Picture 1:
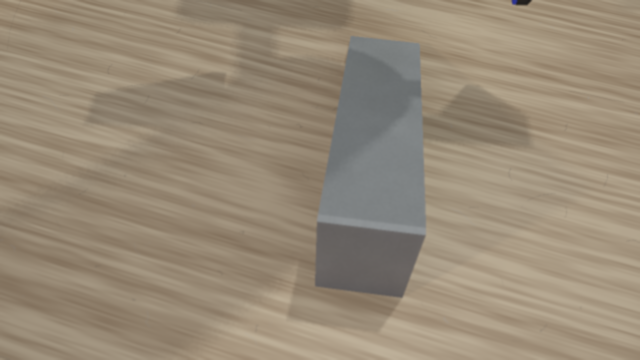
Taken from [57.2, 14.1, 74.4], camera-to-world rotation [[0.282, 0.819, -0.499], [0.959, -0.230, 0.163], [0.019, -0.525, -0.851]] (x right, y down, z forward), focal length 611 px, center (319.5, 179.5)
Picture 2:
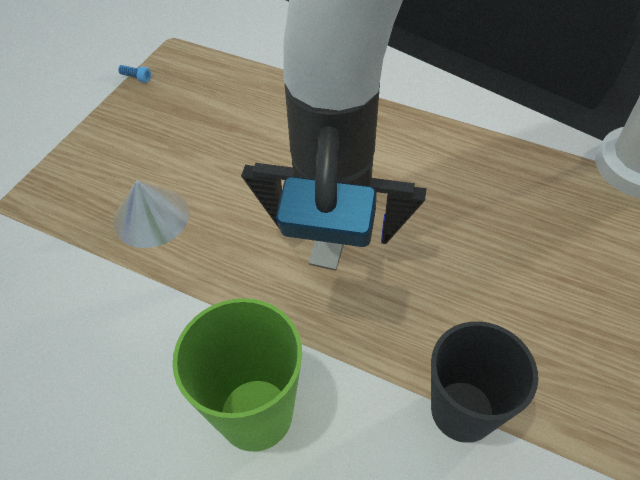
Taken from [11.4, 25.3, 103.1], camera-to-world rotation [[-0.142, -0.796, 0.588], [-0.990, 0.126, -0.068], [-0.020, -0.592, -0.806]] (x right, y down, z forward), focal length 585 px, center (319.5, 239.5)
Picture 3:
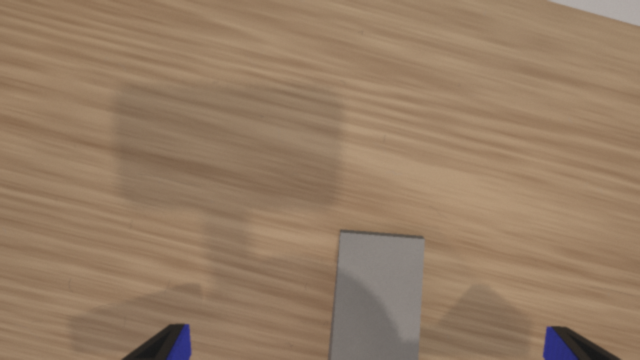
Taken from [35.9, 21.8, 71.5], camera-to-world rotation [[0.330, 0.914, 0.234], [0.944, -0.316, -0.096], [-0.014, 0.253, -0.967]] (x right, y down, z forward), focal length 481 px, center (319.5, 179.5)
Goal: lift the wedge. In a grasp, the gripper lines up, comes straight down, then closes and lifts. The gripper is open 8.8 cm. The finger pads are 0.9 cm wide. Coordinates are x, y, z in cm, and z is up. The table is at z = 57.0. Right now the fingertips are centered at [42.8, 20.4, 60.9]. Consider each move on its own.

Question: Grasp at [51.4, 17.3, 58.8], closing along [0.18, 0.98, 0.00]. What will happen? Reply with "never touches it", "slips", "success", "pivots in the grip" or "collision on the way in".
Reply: slips

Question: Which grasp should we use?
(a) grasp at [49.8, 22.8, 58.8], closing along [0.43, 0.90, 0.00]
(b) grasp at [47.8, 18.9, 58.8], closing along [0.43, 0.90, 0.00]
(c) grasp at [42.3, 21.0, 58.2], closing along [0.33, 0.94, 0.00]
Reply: (b)

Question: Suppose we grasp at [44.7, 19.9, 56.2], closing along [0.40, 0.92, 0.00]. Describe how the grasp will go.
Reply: A finger hits the table on the way in.

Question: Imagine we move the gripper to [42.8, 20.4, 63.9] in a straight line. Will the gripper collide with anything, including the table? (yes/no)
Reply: no

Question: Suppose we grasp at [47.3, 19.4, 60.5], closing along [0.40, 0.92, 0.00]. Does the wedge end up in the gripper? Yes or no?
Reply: No

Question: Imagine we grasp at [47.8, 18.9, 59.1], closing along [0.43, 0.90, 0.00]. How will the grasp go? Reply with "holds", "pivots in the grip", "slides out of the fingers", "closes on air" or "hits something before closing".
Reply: holds

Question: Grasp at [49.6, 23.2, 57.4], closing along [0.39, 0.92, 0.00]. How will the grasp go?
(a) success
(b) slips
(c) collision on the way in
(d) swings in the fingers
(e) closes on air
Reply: c

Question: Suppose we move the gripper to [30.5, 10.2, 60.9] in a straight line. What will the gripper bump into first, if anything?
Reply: Nothing

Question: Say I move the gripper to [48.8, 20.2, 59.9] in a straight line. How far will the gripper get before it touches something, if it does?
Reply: All the way

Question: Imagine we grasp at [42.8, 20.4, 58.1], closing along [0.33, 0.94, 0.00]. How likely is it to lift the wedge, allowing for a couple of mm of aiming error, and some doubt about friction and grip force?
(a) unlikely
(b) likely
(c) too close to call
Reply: c
